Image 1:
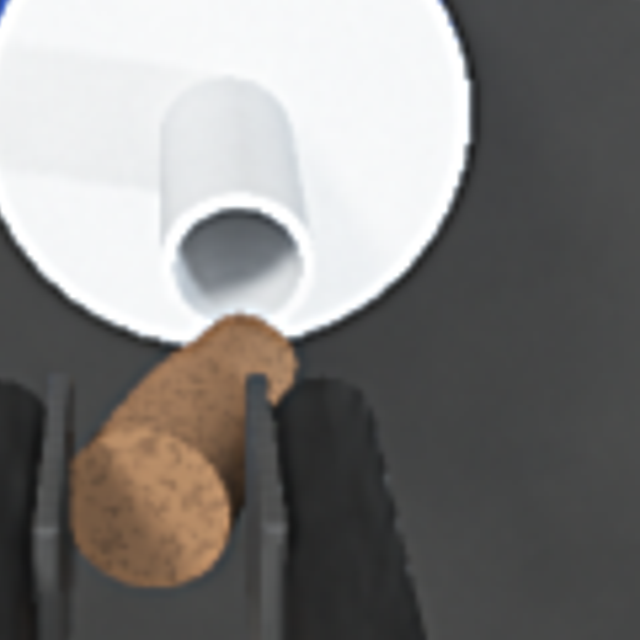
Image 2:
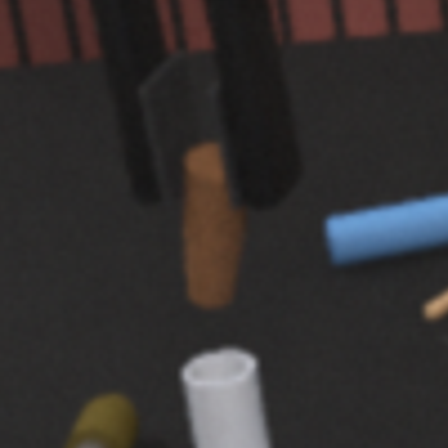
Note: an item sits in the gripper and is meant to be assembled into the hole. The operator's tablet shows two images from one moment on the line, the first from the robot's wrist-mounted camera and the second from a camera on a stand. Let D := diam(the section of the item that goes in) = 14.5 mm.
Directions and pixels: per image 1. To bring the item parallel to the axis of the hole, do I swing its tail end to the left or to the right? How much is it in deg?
15° right
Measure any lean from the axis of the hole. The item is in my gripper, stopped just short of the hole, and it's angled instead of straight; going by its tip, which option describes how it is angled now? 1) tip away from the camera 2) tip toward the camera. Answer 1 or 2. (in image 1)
1
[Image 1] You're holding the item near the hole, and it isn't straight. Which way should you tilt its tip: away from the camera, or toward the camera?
toward
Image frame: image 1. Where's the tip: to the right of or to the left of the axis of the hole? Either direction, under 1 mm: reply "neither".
neither
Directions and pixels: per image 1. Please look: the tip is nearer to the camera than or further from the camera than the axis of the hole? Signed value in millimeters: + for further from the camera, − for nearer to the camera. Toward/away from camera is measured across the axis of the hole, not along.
2.1
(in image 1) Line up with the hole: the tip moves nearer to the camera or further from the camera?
nearer
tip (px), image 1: [244, 362]
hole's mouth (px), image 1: [237, 267]
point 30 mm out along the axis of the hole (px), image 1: [248, 391]
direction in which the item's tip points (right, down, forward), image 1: [0.22, -0.36, 0.91]
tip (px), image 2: [211, 293]
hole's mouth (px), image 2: [219, 368]
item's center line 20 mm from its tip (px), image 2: [214, 226]
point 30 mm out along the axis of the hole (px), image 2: [200, 257]
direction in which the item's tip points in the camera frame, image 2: [-0.10, 0.82, 0.56]
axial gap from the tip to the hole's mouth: 19.5 mm
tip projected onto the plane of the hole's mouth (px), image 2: [223, 364]
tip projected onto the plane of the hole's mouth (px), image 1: [237, 283]
